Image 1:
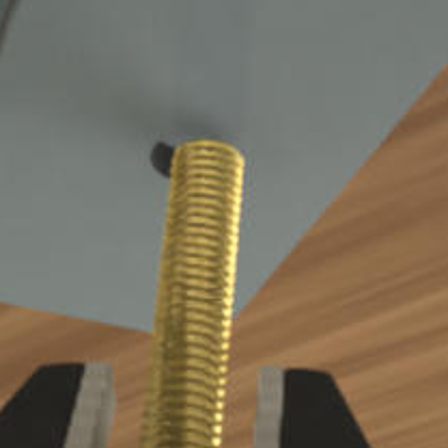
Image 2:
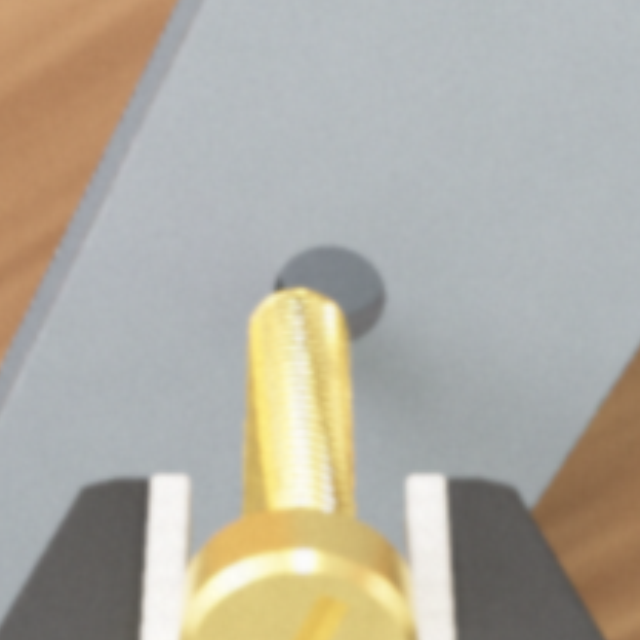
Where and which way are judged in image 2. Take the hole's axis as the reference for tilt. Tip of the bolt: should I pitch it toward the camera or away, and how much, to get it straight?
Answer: Toward, 3°

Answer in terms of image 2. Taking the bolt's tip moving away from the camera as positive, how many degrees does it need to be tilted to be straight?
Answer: -3°

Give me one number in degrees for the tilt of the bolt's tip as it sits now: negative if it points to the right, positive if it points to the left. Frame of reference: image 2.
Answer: +3°

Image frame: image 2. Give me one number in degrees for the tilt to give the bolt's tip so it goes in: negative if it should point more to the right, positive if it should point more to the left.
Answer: -3°

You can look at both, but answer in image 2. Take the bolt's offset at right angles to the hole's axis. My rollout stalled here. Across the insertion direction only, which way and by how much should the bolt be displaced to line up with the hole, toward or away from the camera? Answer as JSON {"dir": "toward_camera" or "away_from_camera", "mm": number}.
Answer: {"dir": "toward_camera", "mm": 3}

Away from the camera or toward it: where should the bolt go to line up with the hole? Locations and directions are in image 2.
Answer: Toward it

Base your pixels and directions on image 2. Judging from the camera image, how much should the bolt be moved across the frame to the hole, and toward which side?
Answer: 2 mm toward the right

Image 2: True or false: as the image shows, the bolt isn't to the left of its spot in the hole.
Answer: False

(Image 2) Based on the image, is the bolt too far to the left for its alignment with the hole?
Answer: Yes
